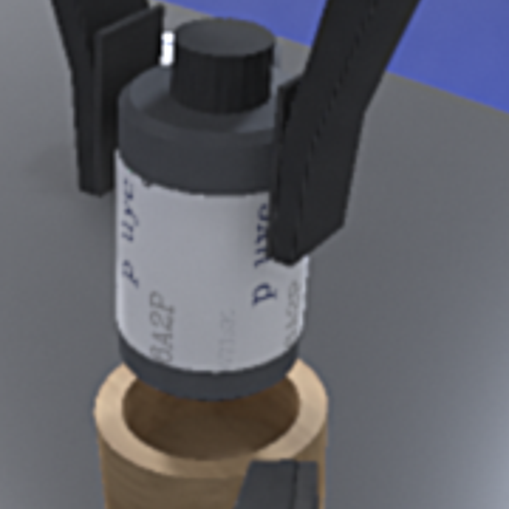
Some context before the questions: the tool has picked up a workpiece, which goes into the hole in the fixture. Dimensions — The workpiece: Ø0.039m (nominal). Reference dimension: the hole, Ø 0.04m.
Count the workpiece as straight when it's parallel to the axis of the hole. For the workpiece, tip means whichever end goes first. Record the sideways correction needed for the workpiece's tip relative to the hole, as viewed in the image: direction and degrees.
Right, 3°
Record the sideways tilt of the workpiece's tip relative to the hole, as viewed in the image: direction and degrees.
Left, 3°
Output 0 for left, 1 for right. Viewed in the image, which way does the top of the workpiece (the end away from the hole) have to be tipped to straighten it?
0
